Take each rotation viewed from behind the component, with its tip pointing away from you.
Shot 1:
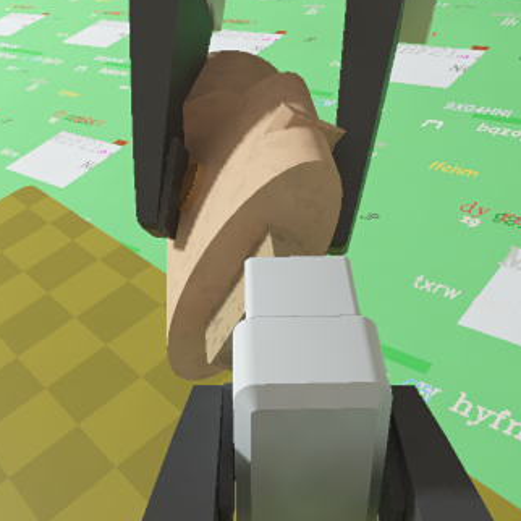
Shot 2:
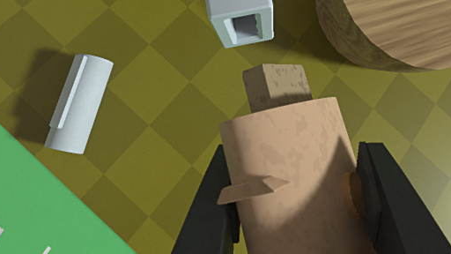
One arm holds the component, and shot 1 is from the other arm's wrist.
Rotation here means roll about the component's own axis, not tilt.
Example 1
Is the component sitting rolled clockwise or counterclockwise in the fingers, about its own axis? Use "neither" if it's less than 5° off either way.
Counterclockwise
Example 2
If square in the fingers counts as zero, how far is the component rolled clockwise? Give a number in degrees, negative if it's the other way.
-28
